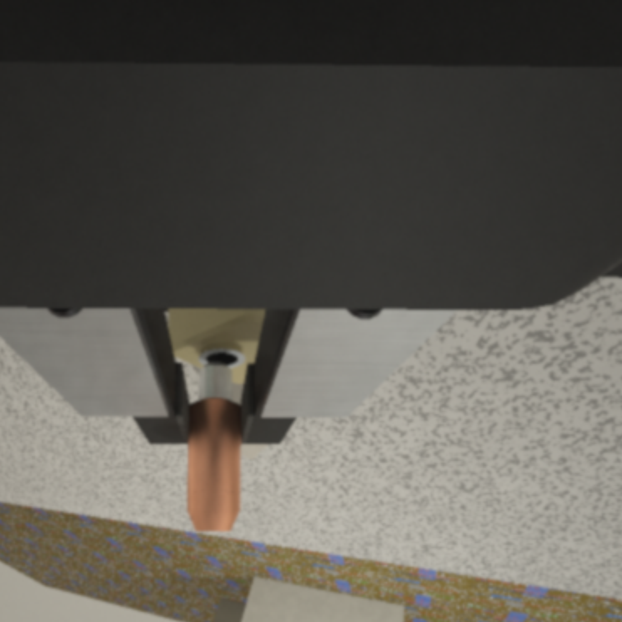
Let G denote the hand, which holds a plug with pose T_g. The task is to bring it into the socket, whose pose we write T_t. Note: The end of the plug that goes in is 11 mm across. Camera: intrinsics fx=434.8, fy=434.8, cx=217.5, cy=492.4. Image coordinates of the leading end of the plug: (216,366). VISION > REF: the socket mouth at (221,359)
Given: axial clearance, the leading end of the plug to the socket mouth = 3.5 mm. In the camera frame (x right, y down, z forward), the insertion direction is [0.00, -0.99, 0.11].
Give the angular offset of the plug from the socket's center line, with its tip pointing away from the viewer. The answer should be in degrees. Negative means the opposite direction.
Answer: -1
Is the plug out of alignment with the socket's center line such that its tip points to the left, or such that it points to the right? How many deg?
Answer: right, 1°
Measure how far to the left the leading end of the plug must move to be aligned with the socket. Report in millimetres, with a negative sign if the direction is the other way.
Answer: -2.0
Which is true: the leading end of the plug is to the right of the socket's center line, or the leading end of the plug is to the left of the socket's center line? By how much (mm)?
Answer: left, 2.0 mm
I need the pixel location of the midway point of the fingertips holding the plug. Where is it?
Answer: (214,423)
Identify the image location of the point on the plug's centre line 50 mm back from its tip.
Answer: (213,514)
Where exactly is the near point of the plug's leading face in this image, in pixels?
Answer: (215,362)
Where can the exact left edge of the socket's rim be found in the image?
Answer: (205,359)
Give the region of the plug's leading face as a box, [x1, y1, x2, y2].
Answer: [204, 362, 227, 370]
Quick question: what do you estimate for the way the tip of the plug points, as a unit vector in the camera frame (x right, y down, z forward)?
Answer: [0.02, -1.00, 0.09]
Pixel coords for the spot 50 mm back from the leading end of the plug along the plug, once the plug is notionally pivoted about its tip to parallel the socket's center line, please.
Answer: (215,514)
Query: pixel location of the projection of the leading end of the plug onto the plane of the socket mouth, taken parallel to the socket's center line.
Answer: (216,356)
